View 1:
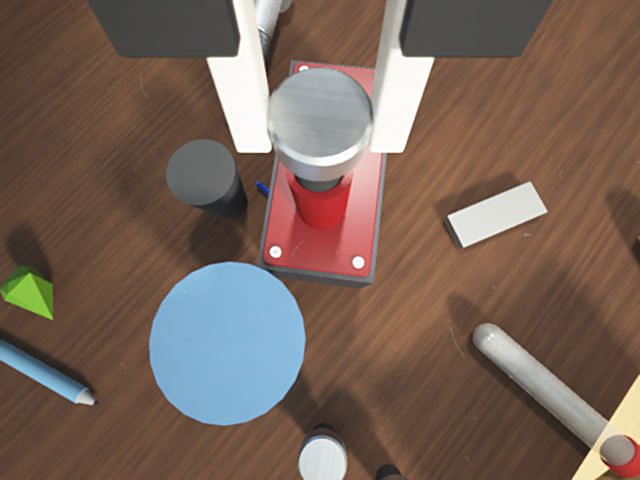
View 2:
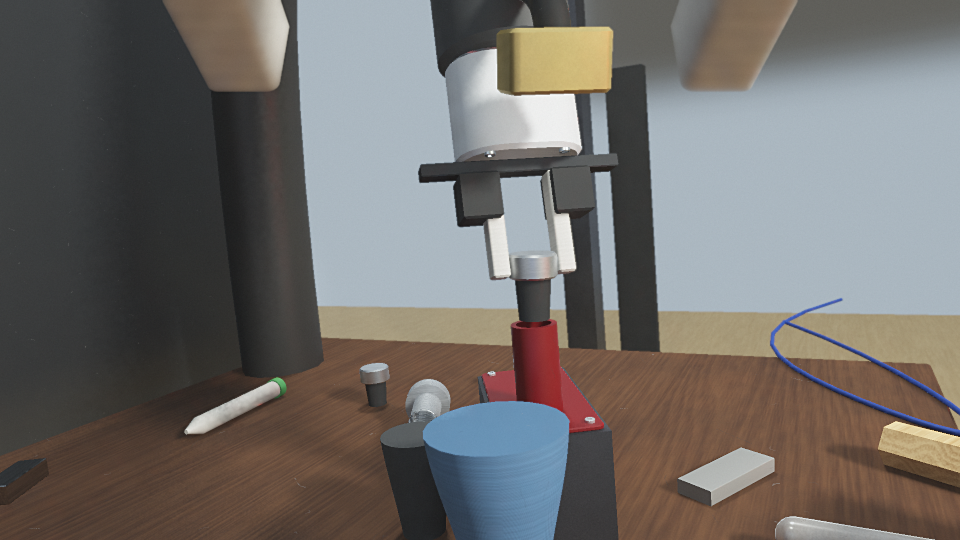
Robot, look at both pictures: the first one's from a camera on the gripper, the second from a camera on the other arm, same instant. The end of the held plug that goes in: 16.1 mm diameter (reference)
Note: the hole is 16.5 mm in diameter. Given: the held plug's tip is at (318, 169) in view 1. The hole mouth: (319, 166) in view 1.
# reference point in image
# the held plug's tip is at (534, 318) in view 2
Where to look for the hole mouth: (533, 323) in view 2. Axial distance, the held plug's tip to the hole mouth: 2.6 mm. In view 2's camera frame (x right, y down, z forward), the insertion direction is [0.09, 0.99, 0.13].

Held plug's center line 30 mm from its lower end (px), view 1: (320, 112)
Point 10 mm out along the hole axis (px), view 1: (318, 152)
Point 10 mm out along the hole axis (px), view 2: (531, 302)
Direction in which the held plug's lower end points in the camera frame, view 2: [0.05, 0.99, 0.13]
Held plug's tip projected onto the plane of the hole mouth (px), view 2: (534, 324)
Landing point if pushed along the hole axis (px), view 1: (319, 172)

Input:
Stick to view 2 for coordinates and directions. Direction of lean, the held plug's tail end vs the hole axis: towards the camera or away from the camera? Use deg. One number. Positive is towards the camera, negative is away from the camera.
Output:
0

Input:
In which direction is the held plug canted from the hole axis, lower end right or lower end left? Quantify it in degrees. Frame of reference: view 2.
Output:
Left, 2 degrees

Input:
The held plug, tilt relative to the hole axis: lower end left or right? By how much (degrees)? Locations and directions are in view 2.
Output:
Left, 2 degrees

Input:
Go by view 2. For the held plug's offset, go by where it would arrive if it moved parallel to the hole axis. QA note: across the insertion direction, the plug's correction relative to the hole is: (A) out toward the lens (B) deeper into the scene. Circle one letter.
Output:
B

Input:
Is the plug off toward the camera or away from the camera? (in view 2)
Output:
toward the camera

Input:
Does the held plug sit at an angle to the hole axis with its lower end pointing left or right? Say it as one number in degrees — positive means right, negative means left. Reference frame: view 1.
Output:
-2

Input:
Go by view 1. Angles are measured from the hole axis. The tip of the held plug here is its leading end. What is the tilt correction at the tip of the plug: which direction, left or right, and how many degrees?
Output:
Right, 2°
